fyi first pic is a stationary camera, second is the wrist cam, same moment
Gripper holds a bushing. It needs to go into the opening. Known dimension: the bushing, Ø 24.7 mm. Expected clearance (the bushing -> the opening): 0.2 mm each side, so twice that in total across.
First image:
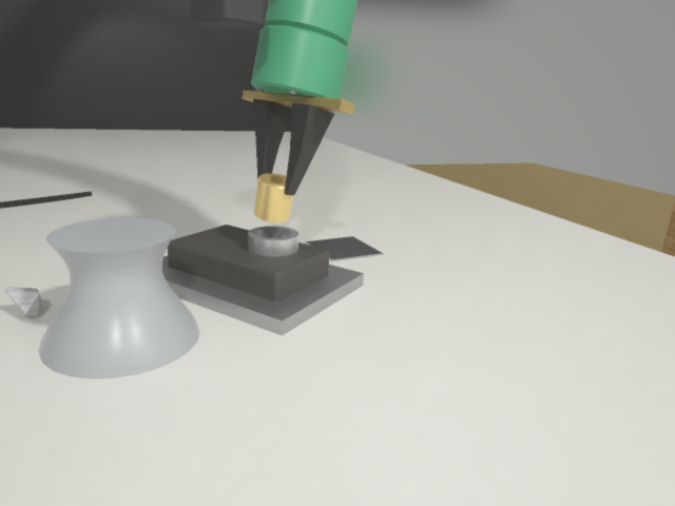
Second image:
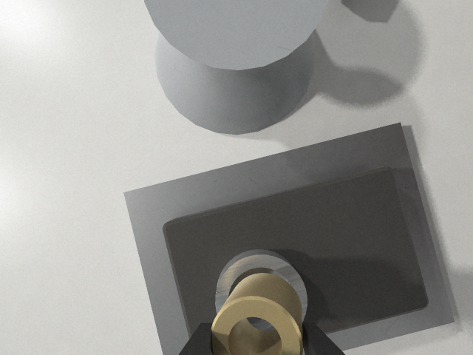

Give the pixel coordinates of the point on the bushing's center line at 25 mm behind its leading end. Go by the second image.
(255, 343)
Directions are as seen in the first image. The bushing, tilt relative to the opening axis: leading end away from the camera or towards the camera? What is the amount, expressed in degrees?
away, 9°
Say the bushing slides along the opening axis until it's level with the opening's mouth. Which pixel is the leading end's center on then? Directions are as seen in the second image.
(261, 297)
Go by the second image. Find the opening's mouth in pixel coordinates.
(261, 300)
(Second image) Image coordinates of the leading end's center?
(264, 309)
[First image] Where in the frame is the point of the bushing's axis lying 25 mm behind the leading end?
(277, 180)
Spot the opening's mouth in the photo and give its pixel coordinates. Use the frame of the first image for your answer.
(273, 232)
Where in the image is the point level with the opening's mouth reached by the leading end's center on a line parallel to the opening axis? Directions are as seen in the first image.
(271, 233)
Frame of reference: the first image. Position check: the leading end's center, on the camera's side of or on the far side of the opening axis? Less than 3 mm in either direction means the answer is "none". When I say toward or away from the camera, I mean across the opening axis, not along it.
none
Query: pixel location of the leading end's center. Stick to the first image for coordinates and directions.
(272, 214)
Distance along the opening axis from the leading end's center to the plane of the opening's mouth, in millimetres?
13.1 mm
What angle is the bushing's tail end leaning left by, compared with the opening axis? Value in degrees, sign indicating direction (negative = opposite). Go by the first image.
-7
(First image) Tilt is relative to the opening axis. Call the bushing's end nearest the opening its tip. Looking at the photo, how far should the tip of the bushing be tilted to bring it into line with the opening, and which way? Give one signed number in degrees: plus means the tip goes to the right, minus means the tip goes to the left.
7°
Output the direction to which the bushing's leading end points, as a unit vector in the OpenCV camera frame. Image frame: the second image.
[0.20, 0.03, 0.98]
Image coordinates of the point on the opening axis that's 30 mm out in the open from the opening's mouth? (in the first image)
(274, 190)
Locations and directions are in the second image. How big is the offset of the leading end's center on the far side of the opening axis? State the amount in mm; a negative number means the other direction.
-1.4
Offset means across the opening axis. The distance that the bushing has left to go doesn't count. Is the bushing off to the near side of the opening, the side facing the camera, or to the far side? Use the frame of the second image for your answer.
near
